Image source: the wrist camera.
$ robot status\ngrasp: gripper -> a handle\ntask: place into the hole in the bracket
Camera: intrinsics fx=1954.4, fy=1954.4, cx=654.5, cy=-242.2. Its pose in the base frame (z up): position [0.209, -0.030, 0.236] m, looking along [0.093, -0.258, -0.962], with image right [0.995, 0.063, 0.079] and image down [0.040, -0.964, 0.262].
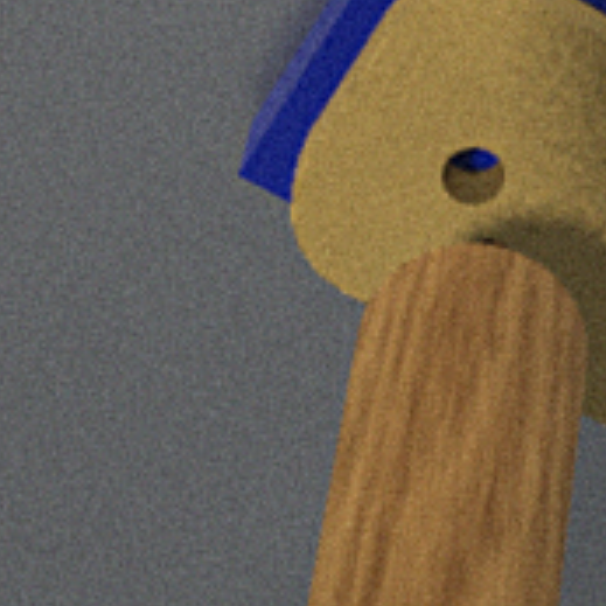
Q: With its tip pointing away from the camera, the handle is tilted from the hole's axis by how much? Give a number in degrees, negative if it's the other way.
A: +5

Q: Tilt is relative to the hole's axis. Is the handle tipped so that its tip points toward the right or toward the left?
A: Its tip points toward the right.

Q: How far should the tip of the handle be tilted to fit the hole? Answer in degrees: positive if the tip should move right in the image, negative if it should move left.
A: -4°

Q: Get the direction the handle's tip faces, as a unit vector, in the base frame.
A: [0.06, -0.08, -0.99]

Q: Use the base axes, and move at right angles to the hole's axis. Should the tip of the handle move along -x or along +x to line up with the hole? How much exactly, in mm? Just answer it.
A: 1.4 mm -x

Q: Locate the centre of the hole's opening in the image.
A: (473, 176)

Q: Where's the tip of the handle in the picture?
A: (485, 263)

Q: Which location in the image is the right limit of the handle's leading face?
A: (513, 263)

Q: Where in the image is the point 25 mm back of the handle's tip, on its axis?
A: (467, 382)

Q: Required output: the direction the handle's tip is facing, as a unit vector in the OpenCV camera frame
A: [-0.02, -0.18, 0.98]

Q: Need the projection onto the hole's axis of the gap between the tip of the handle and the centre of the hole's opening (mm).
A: 21.0

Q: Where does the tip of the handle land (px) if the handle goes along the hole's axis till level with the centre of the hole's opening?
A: (486, 168)

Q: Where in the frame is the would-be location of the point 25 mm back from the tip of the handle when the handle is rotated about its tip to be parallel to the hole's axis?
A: (484, 403)

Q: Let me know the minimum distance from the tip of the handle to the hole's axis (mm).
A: 1.7

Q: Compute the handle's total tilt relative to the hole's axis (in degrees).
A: 6
